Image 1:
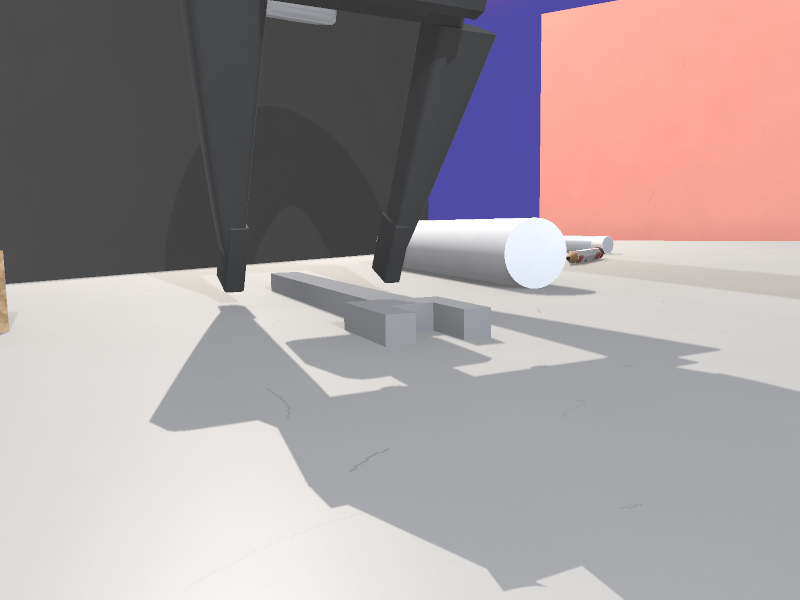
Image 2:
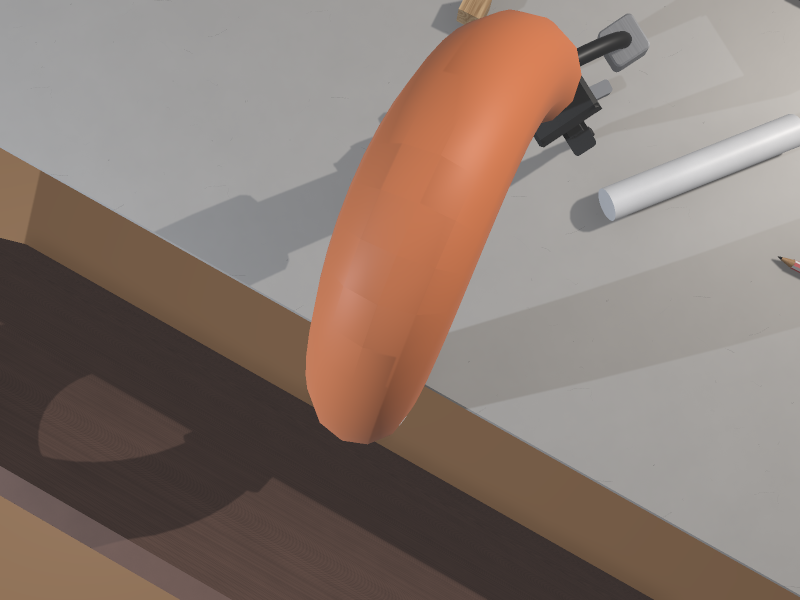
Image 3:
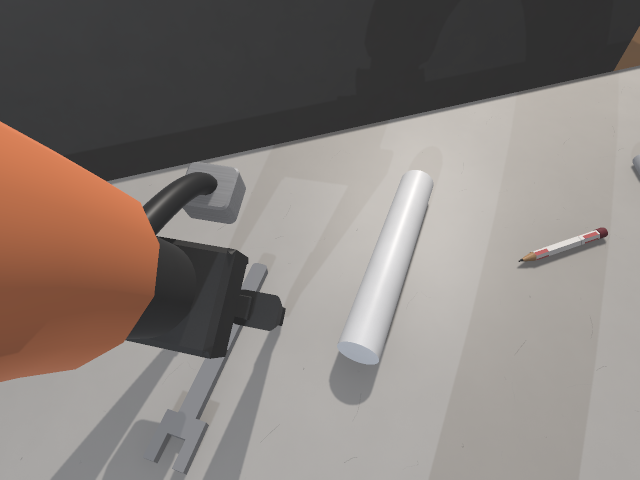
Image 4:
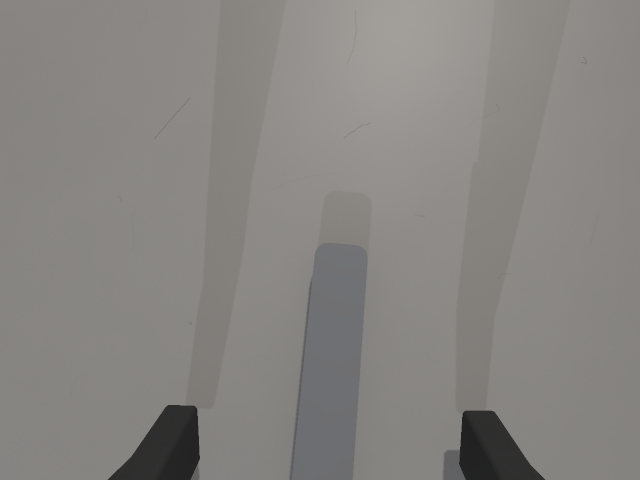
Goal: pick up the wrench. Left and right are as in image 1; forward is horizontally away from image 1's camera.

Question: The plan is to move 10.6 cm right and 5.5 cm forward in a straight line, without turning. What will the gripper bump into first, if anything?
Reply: The wrench
